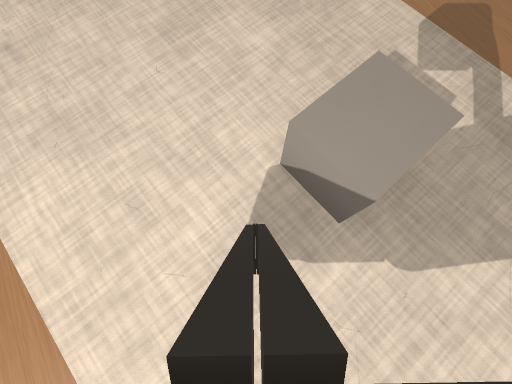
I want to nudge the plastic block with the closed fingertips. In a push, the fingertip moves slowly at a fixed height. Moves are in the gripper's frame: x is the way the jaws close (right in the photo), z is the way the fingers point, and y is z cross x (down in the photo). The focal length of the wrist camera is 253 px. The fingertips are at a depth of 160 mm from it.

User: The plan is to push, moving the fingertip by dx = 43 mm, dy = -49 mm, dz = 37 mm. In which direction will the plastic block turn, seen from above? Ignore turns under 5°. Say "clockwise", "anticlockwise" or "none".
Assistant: clockwise

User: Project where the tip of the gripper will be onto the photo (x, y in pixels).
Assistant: [315, 147]

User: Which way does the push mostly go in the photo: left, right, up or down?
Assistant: up

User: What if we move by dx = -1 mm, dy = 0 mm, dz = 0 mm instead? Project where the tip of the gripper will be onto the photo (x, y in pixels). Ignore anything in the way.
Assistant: [254, 236]

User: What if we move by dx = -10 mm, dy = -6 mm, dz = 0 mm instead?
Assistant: [239, 227]

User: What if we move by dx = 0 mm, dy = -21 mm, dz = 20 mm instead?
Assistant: [254, 193]

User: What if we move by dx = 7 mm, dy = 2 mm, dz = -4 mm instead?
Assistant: [267, 242]
